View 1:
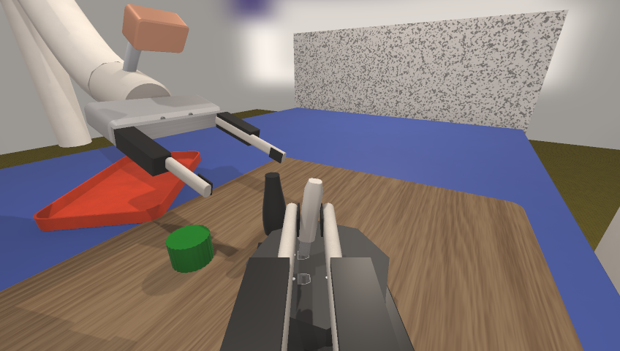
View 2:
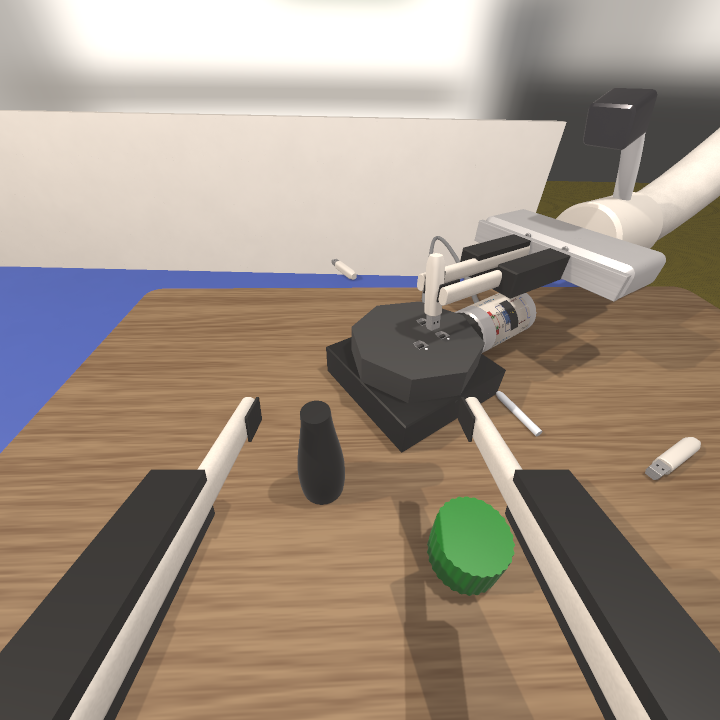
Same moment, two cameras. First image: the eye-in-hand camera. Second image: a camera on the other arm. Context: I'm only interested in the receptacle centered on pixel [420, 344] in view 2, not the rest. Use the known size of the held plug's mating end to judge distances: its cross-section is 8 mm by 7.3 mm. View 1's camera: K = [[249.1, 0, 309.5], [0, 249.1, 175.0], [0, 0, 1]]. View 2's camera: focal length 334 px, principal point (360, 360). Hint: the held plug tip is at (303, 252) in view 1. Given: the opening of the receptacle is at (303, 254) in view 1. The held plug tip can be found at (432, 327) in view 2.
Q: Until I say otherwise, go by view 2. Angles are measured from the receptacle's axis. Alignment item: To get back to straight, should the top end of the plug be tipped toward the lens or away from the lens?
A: The top end should be tipped 5° toward the lens.
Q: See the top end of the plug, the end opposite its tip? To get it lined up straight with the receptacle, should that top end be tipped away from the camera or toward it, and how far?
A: Toward the camera, 5 degrees.
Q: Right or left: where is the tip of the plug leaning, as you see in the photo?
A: right
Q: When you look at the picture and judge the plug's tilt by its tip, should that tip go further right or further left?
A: The tip should go further left.
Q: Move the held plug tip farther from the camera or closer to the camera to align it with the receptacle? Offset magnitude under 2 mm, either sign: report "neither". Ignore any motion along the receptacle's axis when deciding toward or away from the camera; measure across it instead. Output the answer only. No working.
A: closer
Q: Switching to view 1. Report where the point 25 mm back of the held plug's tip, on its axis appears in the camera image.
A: (308, 221)
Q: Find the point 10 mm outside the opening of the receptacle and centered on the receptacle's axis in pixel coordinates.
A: (302, 243)
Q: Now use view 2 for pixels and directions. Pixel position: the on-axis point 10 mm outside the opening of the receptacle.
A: (421, 333)
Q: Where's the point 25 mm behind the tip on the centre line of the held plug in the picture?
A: (433, 296)
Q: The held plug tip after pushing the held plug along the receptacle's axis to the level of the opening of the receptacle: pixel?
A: (429, 339)
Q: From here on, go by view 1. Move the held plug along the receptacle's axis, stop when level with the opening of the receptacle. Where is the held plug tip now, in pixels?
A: (303, 264)
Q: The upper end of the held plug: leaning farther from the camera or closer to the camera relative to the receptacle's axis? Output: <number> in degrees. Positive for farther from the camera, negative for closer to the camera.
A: +1
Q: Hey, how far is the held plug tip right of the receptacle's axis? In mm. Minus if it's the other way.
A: +0.5
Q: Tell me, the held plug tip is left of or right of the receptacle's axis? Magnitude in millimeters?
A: 0.5 mm right
